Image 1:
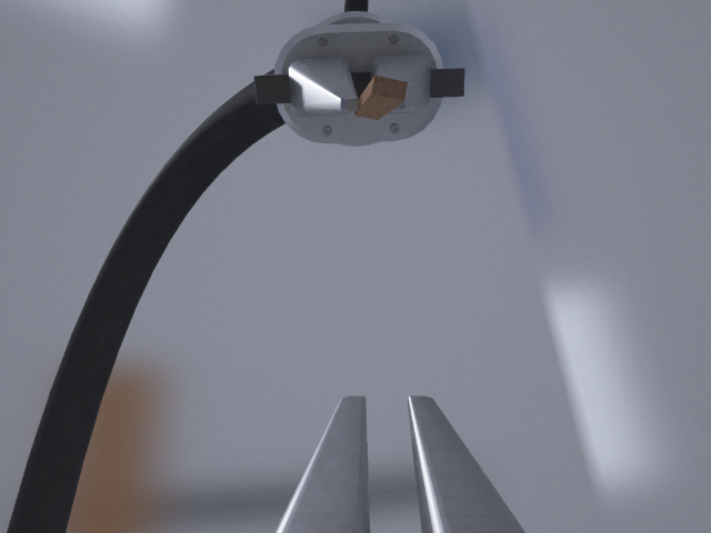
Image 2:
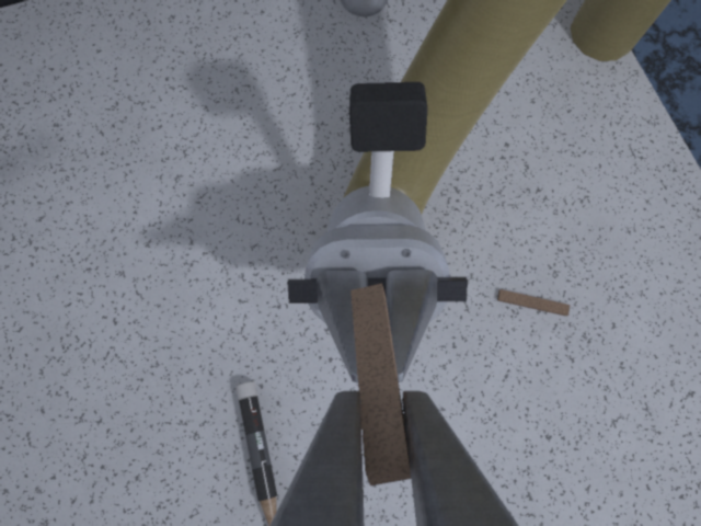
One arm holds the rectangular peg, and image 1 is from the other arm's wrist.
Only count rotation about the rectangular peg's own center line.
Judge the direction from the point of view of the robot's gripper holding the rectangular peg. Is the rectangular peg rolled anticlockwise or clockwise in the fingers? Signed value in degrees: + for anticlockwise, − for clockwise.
13

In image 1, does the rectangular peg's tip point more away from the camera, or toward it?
Toward
